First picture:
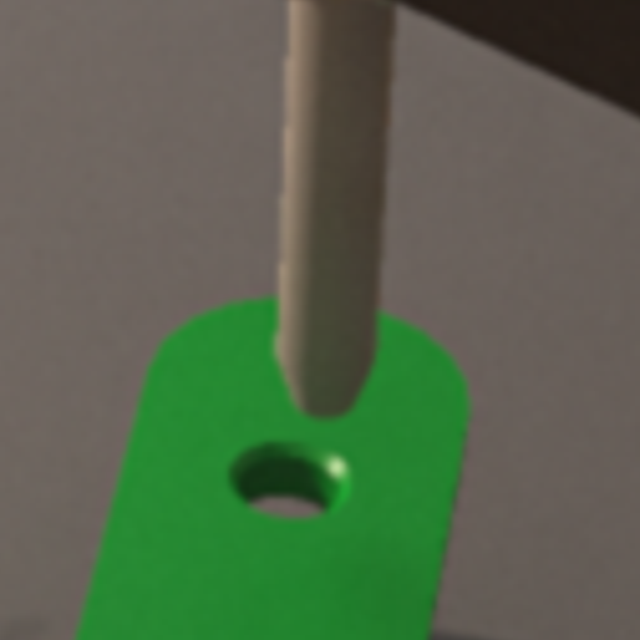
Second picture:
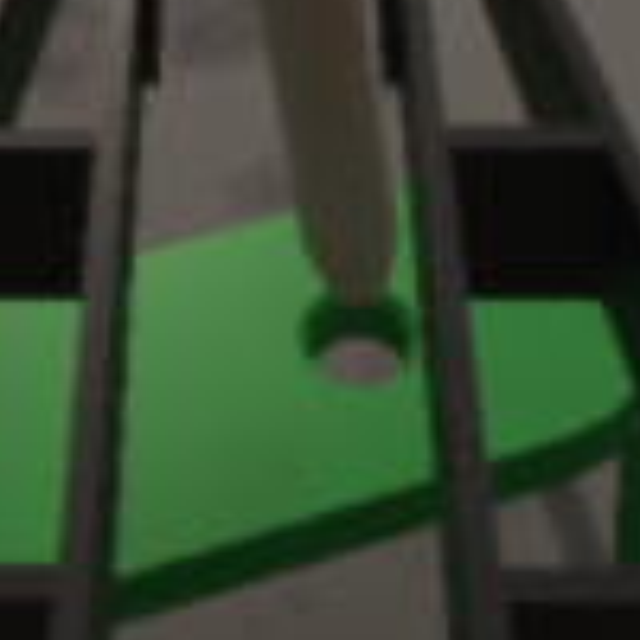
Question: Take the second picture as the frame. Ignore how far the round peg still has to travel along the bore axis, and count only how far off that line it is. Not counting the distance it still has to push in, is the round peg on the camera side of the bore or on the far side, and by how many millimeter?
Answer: On the camera side, 3.1 mm.
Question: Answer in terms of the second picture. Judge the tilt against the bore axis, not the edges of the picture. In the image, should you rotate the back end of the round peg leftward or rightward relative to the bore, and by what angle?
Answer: Rightward, 6.0°
